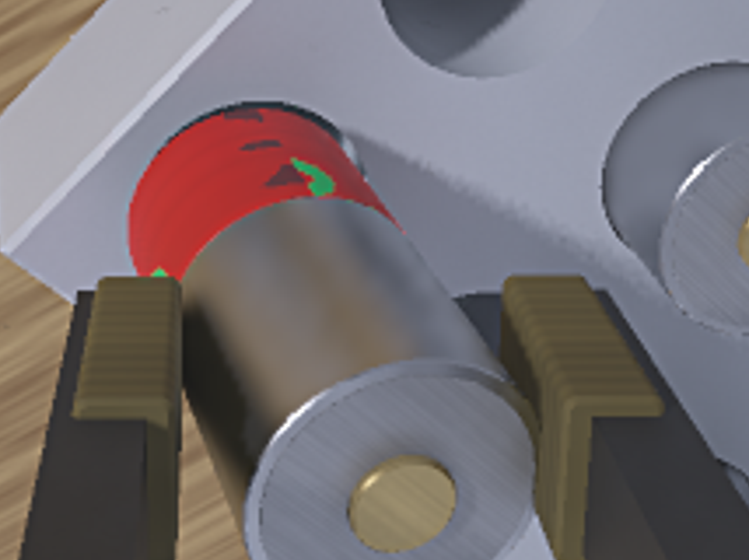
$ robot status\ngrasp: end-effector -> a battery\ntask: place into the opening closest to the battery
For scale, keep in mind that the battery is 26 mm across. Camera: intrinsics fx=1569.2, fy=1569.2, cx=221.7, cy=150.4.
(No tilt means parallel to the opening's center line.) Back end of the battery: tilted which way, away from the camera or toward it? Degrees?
Away from the camera, 2°
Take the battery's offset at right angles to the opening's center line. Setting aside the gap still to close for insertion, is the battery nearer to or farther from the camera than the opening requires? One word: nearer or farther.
nearer
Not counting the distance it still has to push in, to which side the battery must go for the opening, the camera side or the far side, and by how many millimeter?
To the far side, 2.6 mm.
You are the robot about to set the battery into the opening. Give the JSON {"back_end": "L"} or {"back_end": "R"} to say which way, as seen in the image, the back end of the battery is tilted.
{"back_end": "R"}
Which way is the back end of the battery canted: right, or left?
It's canted right.
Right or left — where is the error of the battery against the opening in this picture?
Left
